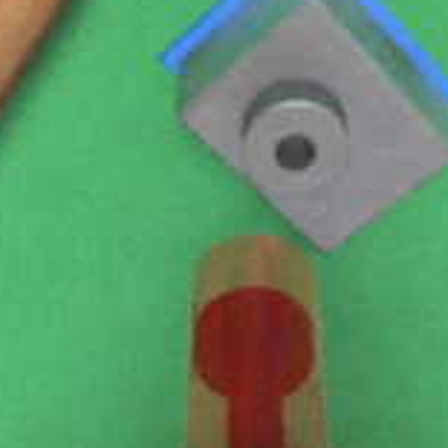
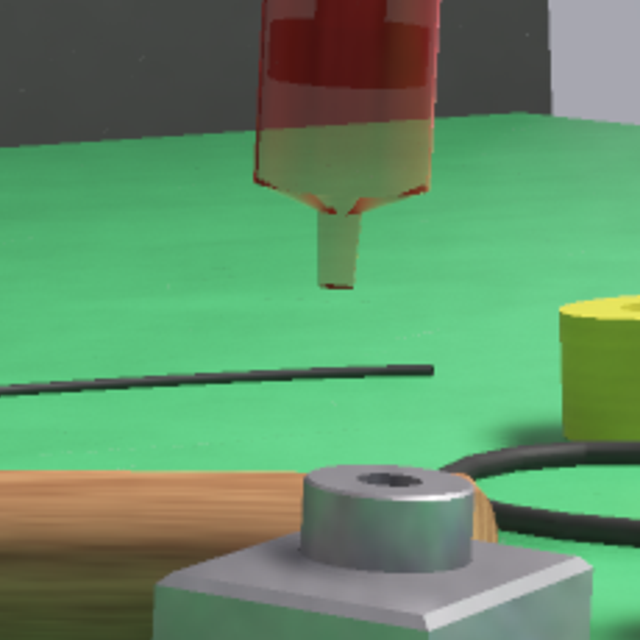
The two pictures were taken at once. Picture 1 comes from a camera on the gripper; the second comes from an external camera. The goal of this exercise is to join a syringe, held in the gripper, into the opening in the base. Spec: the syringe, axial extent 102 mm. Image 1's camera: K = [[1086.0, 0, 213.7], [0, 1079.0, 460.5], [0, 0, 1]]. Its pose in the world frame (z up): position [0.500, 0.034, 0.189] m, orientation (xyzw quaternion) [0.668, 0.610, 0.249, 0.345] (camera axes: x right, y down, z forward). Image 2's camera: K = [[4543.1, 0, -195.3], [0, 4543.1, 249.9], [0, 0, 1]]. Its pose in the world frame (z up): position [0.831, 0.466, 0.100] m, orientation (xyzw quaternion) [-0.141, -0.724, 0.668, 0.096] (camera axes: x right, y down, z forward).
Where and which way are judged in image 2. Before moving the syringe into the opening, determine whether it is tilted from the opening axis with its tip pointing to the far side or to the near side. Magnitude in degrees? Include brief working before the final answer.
If it were straight, the syringe would be seen about 82° from end-on
It's seen about 82° from end-on
Its tail end leans 82 - 82 = 0°
Final answer: 0°
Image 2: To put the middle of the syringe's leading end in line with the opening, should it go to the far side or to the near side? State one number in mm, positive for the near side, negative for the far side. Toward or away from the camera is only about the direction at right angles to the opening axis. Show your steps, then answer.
Image 2: tip at (336, 287), opening at (389, 479)
Image 1: tip at (252, 243), opening at (295, 152)
Let g be the gap along the axis, d the offset away from image 2's camera, and s the offset to the right in image 2
s ≈ -6.9 mm
In image 2 it looks 20.9 mm out along the axis: 0.98 g + 0.19 d = 20.9
In image 1 it looks -8.0 mm across the axis (right is positive): -0.9 d + 0.44 s = -8.0
Solving: g = 20.3 mm, d = 5.5 mm
Final answer: 5.5
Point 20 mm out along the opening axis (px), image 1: (300, 218)
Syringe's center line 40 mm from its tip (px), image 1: (254, 412)
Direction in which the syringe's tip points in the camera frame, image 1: [0.02, -0.72, 0.69]
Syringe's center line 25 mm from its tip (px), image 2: (348, 62)
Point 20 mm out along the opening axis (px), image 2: (399, 300)
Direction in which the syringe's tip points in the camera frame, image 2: [-0.04, 0.99, 0.14]
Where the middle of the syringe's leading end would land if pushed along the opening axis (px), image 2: (326, 466)
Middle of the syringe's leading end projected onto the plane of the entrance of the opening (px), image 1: (251, 176)
